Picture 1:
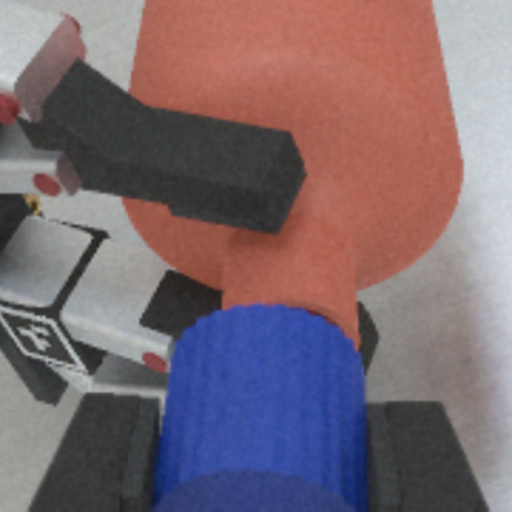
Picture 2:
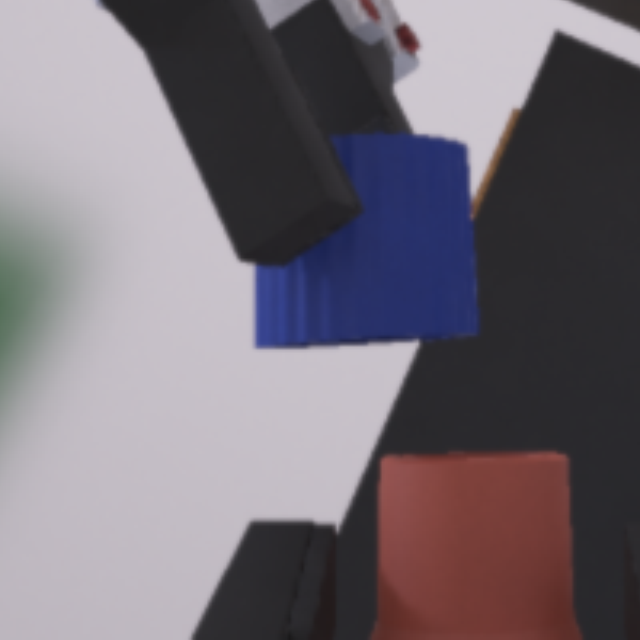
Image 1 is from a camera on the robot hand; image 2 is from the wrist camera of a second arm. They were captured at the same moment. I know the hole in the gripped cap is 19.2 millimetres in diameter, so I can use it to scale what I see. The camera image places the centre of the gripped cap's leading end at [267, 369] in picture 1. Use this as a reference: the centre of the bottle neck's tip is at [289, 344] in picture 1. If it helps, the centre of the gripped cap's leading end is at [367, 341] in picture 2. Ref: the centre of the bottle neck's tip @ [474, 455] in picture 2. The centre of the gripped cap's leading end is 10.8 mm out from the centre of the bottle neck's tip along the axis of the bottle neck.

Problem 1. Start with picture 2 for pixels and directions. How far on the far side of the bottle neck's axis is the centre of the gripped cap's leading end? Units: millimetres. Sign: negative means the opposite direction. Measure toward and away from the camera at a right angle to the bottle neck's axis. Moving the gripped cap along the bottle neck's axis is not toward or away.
1.1
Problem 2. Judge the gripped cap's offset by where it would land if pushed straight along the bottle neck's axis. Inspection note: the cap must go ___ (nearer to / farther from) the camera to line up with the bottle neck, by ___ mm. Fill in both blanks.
Nearer to, 1.1 mm
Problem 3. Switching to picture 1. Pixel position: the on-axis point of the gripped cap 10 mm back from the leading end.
[262, 450]
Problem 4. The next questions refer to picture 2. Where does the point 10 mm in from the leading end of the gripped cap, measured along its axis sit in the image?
[365, 241]
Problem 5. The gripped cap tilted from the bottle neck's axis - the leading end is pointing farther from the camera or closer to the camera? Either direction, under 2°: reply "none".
none
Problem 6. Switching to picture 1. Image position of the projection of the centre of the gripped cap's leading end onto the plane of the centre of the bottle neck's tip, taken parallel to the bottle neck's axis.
[268, 291]
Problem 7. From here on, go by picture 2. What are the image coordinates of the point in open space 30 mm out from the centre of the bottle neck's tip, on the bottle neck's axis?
[471, 153]
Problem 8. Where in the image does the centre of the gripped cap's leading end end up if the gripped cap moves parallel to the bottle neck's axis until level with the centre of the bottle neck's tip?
[364, 457]
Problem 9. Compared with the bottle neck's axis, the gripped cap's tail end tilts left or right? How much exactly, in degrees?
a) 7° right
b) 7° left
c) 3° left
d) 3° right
c
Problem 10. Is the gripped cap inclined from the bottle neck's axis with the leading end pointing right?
Yes
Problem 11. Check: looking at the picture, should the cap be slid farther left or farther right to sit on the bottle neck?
Farther right
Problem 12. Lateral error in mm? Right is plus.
-10.9 mm
